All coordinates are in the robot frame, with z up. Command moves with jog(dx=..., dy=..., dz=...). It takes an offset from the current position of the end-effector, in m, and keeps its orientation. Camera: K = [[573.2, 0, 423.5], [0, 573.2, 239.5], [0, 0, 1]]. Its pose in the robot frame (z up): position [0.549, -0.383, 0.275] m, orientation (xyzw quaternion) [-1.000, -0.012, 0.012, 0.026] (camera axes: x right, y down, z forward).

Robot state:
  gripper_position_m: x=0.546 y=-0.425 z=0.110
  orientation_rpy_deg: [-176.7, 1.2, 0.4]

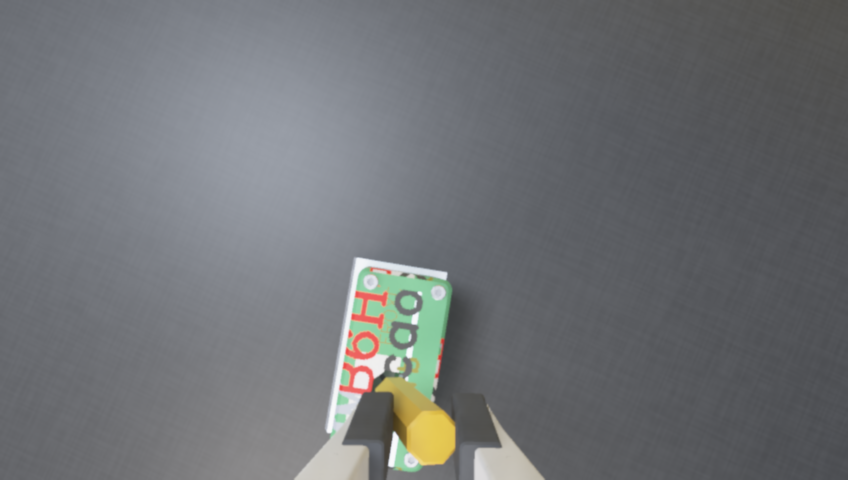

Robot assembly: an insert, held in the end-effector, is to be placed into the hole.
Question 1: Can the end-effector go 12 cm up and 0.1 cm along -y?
jog(dx=0.000, dy=-0.001, dz=0.120)

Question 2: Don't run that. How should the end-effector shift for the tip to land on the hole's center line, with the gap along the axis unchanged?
jog(dx=0.000, dy=-0.004, dz=0.000)
